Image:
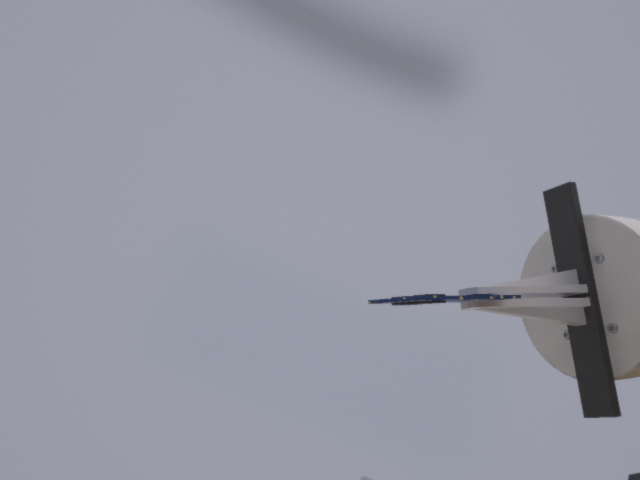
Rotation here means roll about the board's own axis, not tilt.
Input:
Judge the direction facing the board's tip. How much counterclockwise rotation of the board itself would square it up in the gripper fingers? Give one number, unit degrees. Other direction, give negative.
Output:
7
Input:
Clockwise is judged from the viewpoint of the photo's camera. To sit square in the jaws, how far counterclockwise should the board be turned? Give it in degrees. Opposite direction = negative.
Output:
7
